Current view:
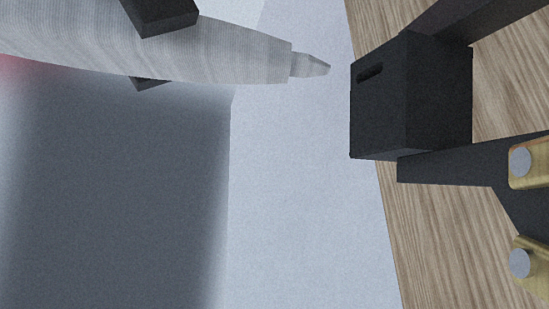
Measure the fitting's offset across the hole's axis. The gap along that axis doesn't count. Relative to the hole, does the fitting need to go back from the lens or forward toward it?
Forward toward the lens, 7.3 mm.

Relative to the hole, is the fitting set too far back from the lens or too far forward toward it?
Too far back from the lens, 7.3 mm.

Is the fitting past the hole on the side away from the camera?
Yes

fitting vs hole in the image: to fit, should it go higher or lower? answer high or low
high

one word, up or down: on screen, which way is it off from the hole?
down

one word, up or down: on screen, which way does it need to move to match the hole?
up

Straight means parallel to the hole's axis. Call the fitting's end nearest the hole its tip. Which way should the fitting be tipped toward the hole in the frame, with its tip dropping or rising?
dropping

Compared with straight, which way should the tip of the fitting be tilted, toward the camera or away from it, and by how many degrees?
Away from the camera, 14°

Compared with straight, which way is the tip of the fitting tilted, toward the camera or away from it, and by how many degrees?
Toward the camera, 14°

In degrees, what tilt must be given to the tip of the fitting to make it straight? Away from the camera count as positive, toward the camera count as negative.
+14°
